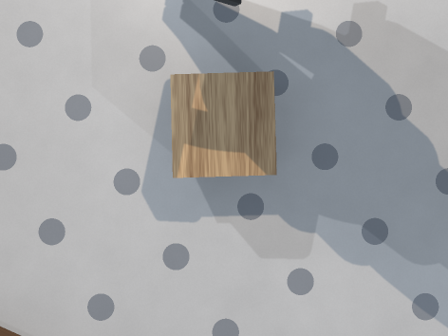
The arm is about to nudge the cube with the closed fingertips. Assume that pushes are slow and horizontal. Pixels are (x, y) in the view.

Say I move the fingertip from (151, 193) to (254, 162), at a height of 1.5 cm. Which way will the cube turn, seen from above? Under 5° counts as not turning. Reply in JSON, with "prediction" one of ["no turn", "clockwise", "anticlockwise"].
{"prediction": "anticlockwise"}
